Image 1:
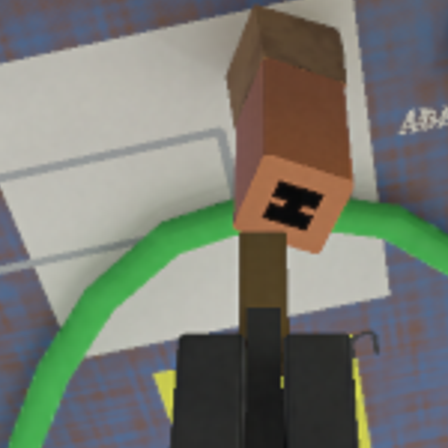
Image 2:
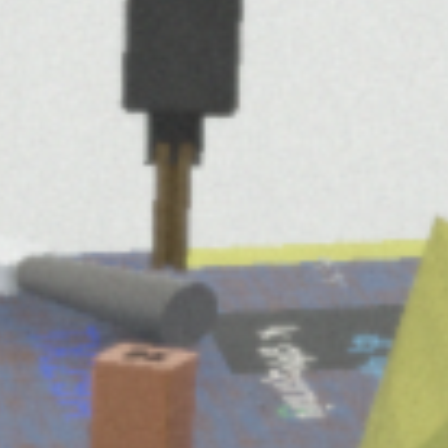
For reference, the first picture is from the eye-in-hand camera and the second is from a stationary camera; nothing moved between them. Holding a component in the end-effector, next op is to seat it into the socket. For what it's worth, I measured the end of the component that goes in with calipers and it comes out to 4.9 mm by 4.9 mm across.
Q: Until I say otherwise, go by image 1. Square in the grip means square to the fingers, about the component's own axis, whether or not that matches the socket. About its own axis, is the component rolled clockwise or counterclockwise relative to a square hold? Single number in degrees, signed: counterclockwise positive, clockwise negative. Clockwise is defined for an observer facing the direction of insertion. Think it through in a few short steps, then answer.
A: Across its tip, its midline runs from (240, 249) to (285, 249)
Square in the fingers, that would run from (240, 249) to (285, 249)
So it's rolled about 0°
=> 0

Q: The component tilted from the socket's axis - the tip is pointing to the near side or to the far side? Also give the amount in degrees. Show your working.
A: If it were straight, the component would be seen about 38° from end-on
It's seen about 38° from end-on
Its tail end leans 38 - 38 = 0°
=> 0°

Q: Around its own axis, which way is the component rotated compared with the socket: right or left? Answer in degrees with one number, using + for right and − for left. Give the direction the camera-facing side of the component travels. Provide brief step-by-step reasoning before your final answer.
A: Across its tip, its midline runs from (240, 249) to (285, 249)
Matched to the socket, that would run from (241, 243) to (284, 256)
So it's rolled about 21° left
=> -21

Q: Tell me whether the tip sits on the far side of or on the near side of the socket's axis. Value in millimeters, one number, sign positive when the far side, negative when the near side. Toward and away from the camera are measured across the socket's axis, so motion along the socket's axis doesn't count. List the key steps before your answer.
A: Image 1: tip at (263, 249), socket at (292, 206)
Image 2: tip at (169, 267), socket at (145, 355)
Let g be the gap along the axis, d the offset away from image 1's camera, and s the offset to the right in image 1
s ≈ -3.4 mm
In image 1 it looks 4.4 mm out along the axis: 0.58 g + 0.81 d + 0.02 s = 4.4
In image 2 it looks 11.7 mm out along the axis: 0.98 g - 0.21 s = 11.7
Solving: g = 11.2 mm, d = -2.5 mm
=> -2.5

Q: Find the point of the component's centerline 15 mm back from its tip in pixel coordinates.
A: (263, 345)

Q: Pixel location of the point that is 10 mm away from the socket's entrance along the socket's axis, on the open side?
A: (294, 261)

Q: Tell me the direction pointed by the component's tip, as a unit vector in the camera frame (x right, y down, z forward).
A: [-0.01, -0.72, 0.69]

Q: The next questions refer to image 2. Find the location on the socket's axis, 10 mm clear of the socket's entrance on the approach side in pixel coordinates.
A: (148, 281)

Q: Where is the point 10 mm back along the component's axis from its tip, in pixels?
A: (172, 192)

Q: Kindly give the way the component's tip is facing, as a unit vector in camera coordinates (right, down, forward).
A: [-0.05, 0.96, 0.29]

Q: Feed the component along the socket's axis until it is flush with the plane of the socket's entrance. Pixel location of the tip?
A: (165, 351)

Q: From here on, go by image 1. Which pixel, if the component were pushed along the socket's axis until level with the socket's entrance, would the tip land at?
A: (262, 187)
